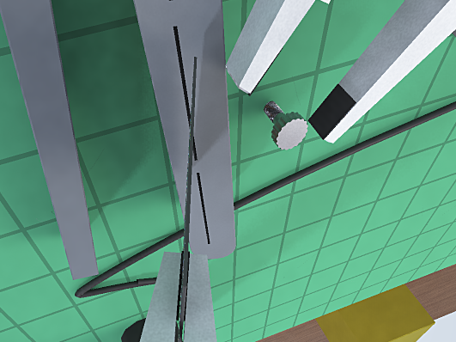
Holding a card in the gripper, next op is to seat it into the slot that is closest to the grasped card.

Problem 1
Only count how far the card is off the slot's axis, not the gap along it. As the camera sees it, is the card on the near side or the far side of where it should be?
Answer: the far side

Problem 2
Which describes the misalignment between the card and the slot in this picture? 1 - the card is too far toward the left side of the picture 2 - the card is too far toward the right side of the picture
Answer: 2

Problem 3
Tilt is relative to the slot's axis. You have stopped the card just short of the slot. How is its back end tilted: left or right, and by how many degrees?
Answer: Left, 2.4°

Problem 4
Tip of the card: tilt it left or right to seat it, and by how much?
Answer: Left by 2.4°

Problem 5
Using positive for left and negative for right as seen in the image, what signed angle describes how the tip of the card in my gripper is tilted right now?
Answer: -2.4°

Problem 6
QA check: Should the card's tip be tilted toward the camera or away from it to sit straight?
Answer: The tip should be tilted 2.1° away from the camera.

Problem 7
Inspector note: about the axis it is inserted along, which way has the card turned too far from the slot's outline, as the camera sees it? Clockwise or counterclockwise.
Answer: clockwise
